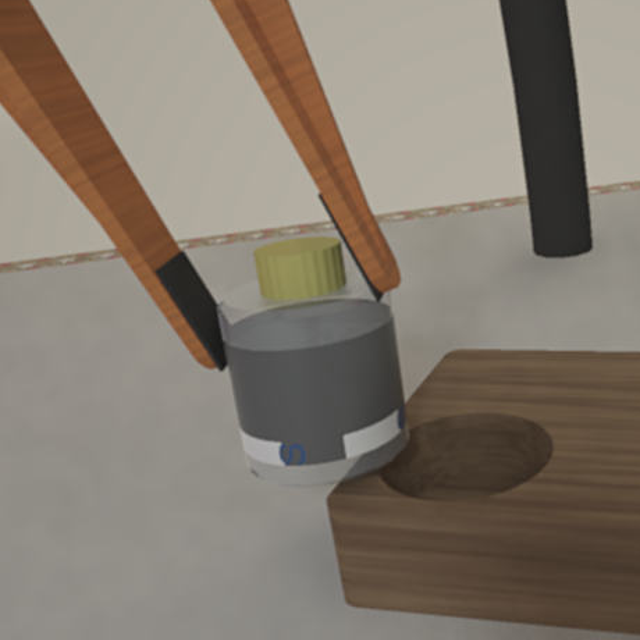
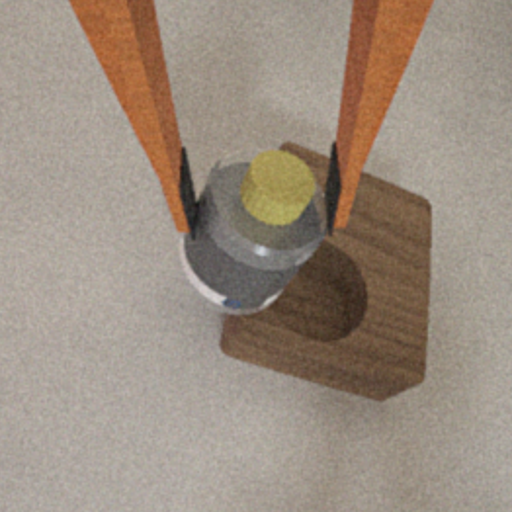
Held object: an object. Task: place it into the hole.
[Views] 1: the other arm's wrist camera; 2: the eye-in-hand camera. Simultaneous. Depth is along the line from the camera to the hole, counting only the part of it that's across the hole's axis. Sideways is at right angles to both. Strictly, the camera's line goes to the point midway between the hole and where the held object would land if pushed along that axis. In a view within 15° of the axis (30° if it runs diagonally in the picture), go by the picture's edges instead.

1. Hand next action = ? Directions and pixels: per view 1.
Swing the object's tail end 3 degrees toward the viewer, pivoting on its leading end. Shift the object 38.6 mm to the right and 13.1 mm toward the viewer. Then slide it straight in.
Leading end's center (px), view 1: (330, 451)
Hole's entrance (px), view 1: (465, 452)
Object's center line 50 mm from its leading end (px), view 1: (304, 289)
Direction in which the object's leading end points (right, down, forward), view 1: [0.08, 0.96, 0.29]
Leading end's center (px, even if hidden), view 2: (230, 265)
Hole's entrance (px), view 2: (317, 287)
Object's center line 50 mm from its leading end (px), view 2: (270, 197)
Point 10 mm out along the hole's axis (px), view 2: (326, 277)
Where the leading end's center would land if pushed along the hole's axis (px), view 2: (229, 267)
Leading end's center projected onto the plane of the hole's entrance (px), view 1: (331, 455)
